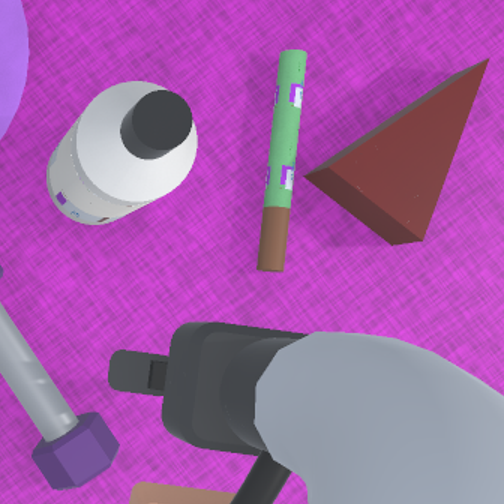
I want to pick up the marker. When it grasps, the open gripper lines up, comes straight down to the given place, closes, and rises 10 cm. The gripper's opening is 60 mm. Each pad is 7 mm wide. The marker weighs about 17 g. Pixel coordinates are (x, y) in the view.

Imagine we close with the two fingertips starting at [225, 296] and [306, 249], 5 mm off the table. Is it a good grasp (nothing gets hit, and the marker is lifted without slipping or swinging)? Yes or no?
No
